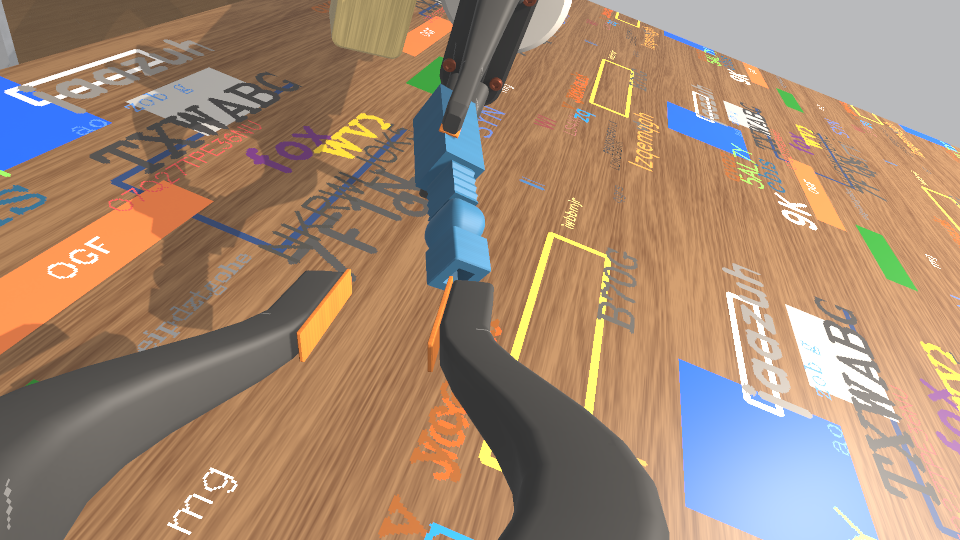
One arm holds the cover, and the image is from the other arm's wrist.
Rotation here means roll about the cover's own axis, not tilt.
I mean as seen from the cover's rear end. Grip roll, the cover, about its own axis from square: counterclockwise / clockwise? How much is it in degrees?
19° counterclockwise

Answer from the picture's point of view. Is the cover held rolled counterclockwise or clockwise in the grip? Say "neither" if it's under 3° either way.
Clockwise
